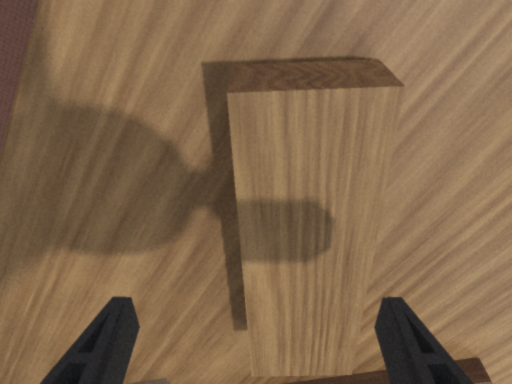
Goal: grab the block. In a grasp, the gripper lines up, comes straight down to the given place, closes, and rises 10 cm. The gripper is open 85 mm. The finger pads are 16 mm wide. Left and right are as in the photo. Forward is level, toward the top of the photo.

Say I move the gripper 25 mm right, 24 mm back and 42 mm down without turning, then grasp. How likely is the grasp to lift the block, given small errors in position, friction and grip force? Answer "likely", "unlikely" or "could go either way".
could go either way

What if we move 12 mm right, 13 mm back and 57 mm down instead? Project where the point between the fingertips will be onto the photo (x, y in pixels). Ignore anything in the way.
[280, 234]

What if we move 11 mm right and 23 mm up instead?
[291, 374]
